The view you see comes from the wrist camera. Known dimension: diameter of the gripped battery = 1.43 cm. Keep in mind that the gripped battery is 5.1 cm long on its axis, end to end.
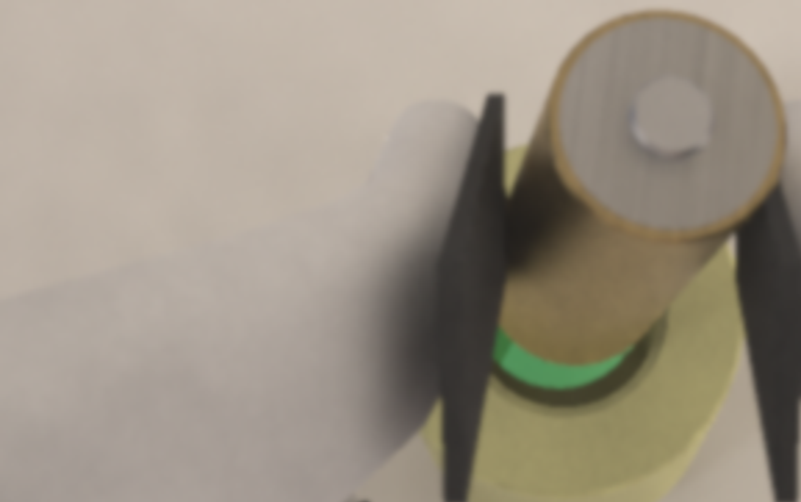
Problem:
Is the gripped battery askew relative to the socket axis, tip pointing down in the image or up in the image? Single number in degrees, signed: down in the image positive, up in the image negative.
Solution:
0

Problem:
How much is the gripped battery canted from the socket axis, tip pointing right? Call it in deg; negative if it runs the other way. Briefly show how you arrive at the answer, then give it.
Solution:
Tip at (556, 303)
50 mm back along its center line: (669, 121)
If it were straight, that would be at (554, 114)
The difference has a component of 114.5 px right
At about 17.29 px/mm, that's 114.5 / 17.29 = 6.6 mm
Its top leans asin(6.6 / 50) = 8° that way, so its tip points left
Final answer: -8
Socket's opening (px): (564, 311)
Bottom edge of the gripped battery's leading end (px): (555, 388)
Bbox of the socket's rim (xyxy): [470, 219, 658, 406]
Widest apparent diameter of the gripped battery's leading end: 168 px
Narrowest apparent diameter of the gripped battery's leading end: 164 px
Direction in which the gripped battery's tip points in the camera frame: [-0.16, 0.37, 0.92]
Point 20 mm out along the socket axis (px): (565, 254)
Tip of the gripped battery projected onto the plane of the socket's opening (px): (556, 309)
